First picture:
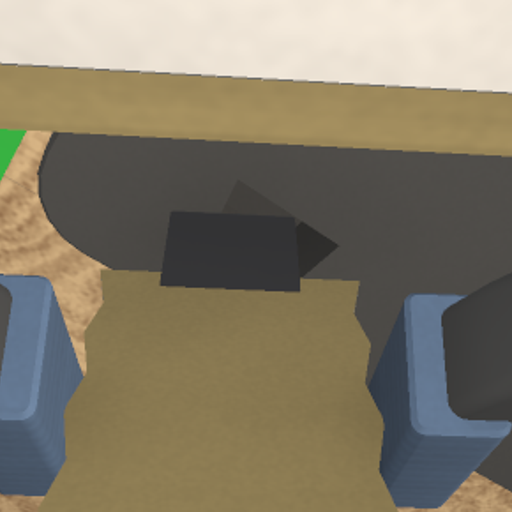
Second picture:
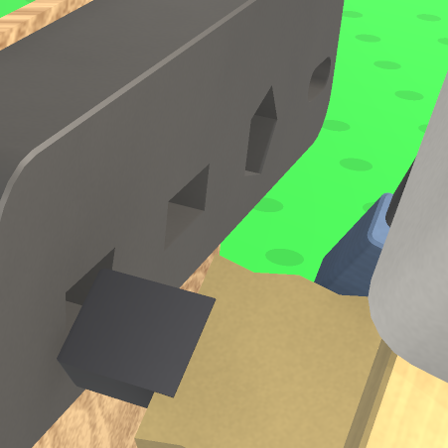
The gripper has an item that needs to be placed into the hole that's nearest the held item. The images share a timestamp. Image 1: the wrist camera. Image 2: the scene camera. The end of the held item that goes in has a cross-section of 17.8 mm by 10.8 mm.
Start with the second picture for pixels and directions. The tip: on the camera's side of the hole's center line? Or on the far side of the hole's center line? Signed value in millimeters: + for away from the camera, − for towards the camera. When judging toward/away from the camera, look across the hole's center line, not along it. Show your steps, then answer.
The second picture: tip at (84,330), hole at (89,300)
The first picture: tip at (231,245), hole at (267,242)
Let g be the gap along the axis, d the offset away from the second picture's camera, and s the offset downward in the second picture
s ≈ 4.8 mm
In the second picture it looks 0.6 mm out along the axis: 0.94 g + 0.35 d = 0.6
In the first picture it looks 0.3 mm out along the axis: 0.5 g + 0.81 d + 0.32 s = 0.3
Solving: g = 1.6 mm, d = -2.5 mm
Answer: -2.5

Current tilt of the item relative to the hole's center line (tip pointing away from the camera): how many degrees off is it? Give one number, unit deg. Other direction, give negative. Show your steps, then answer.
If it were straight, the item would be seen about 70° from end-on
It's seen about 70° from end-on
Its tail end leans 70 - 70 = 0°
Answer: 0

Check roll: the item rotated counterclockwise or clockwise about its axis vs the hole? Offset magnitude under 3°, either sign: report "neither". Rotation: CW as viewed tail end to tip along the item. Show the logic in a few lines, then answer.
Across its tip, its midline runs from (63,374) to (104,288)
Matched to the hole, that would run from (61,353) to (106,308)
So it's rolled about 32° counterclockwise
Answer: counterclockwise
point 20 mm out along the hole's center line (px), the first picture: (269,319)
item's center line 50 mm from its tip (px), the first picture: (222,495)
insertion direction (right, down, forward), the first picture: [-0.01, -0.68, 0.73]
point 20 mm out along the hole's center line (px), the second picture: (205,334)
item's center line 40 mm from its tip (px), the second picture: (330,403)
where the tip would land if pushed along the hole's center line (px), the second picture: (75,327)
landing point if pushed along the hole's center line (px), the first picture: (232,240)
